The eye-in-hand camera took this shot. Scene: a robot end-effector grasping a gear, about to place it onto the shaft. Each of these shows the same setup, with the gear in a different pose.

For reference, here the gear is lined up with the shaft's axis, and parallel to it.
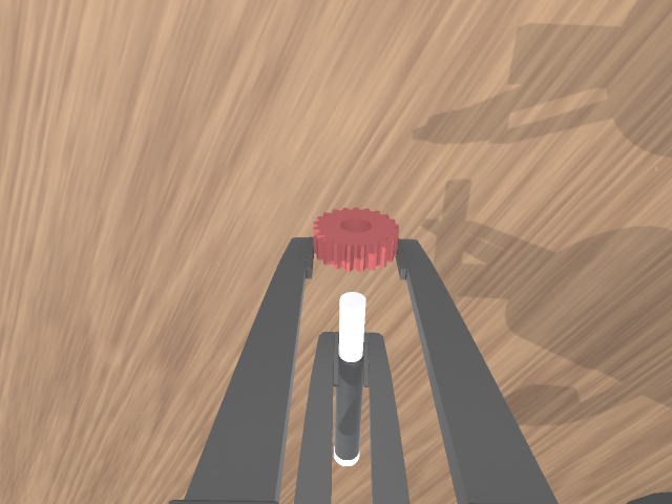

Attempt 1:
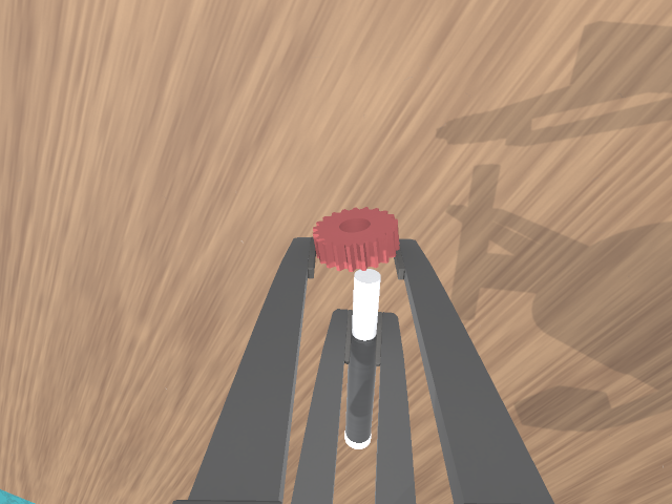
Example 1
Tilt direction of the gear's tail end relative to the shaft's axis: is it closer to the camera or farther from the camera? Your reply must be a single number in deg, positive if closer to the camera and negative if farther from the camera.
0
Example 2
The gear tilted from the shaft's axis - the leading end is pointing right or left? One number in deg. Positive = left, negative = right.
-8
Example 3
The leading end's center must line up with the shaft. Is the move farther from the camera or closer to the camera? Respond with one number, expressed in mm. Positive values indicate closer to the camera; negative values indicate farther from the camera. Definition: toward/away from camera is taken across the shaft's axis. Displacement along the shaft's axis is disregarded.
-2.6
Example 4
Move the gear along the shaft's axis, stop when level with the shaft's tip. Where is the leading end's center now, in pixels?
(356,279)

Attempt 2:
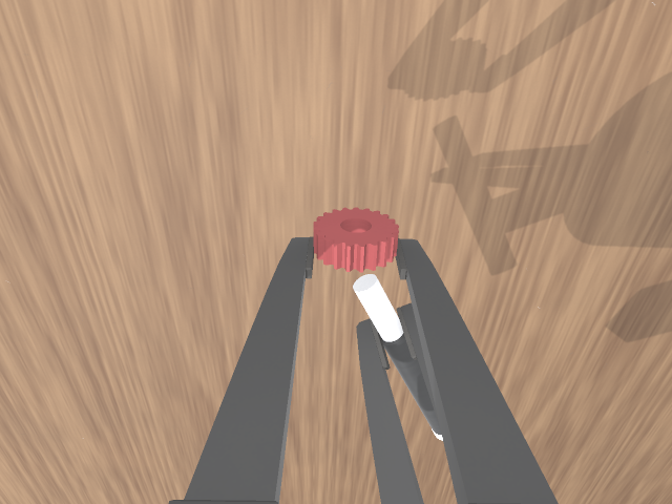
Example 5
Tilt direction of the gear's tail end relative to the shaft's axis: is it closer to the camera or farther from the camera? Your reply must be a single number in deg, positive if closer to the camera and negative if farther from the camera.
7
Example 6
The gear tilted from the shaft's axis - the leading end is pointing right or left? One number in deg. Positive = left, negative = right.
26
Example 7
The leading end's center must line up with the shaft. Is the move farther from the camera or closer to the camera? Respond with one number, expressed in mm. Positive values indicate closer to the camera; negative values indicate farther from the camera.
-3.6
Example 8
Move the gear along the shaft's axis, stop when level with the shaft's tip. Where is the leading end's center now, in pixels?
(373,283)

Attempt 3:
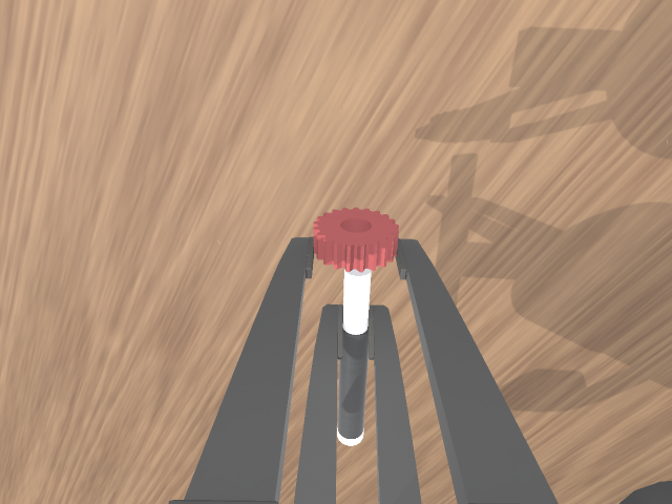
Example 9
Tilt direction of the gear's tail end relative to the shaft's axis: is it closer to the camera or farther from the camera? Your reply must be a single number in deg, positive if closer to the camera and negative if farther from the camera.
0
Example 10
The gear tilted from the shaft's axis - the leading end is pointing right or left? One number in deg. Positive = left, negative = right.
0
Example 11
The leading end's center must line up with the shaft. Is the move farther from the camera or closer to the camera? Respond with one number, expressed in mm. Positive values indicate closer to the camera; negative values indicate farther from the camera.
-1.6
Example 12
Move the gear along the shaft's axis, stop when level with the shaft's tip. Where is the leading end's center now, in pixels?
(354,270)
